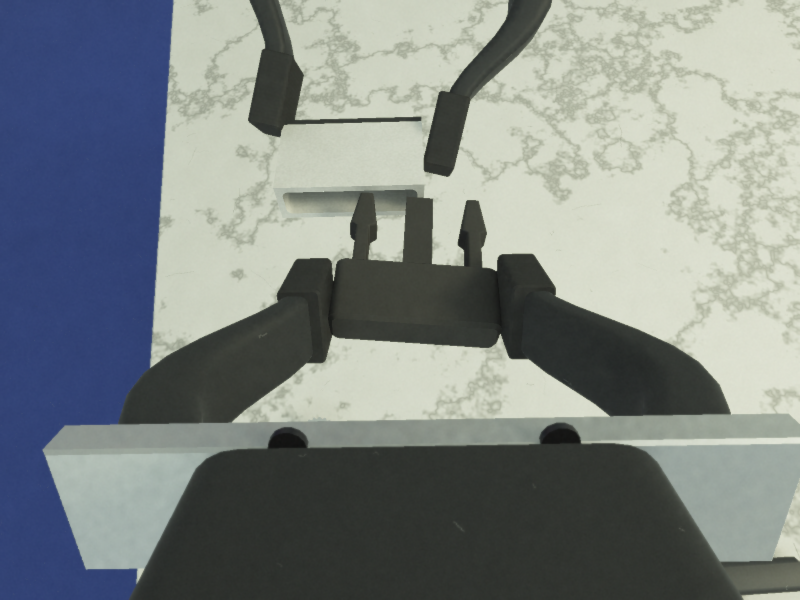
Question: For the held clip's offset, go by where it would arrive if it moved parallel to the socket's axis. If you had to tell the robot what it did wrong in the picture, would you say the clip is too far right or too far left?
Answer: I'd say it's too far right.
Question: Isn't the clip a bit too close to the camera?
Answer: Yes
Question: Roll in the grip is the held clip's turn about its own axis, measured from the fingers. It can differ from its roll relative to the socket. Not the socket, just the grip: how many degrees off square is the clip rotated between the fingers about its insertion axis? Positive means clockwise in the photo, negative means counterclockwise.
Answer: 4.4°
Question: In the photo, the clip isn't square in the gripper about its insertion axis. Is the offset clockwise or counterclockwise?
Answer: Clockwise
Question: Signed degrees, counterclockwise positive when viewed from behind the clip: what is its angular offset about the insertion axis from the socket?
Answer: -4.3
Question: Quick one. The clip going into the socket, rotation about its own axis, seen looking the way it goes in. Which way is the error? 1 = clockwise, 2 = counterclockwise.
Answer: 1
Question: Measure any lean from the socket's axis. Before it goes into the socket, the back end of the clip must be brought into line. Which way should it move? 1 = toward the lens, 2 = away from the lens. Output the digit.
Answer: 2
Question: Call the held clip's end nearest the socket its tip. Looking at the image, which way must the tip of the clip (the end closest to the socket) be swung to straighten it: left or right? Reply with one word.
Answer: left
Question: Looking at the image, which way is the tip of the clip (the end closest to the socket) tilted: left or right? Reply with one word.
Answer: right
